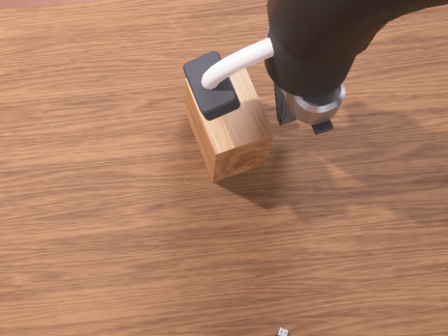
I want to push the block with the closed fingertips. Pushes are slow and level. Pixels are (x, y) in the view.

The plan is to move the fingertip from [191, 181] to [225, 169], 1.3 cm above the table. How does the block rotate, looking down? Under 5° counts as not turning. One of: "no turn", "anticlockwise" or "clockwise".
anticlockwise
